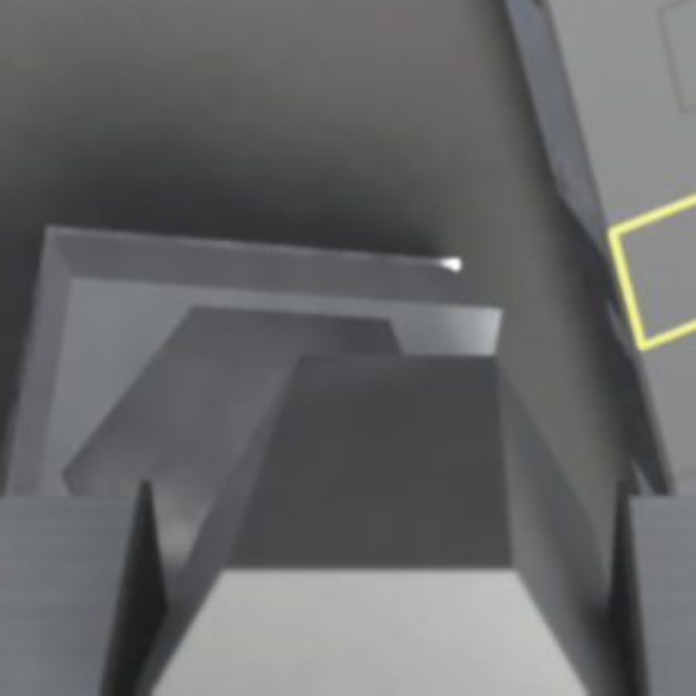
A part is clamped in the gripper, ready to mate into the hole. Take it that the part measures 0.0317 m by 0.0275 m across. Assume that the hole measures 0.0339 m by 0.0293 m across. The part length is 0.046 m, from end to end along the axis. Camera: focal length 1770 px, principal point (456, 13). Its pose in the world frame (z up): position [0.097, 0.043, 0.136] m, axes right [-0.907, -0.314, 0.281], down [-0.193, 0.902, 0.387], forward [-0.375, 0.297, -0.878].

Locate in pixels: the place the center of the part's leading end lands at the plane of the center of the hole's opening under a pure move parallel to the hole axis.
(368, 481)
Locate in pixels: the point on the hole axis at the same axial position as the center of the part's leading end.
(288, 522)
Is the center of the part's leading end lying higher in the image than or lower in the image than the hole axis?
lower
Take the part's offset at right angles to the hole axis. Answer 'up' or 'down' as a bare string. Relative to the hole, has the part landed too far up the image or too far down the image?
down
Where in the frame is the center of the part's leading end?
(397, 522)
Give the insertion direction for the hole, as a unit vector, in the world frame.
[-0.02, 0.24, -0.97]
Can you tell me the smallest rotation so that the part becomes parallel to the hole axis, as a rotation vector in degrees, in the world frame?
[-1, -20, -5]
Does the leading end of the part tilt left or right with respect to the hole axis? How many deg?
19.3° right
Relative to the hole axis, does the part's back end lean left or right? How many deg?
19.3° left
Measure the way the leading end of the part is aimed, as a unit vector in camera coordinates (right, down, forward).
[0.00, -0.06, 1.00]
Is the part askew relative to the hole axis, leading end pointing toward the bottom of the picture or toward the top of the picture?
down
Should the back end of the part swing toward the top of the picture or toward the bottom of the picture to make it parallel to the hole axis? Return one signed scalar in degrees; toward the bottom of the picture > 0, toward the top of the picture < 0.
5.9
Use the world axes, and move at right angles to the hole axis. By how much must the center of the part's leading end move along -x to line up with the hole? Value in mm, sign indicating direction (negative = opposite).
-9
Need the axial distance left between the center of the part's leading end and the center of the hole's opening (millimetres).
8
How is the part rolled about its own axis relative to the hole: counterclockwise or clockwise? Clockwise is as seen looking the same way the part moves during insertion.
counterclockwise
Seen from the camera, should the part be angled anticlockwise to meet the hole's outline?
No
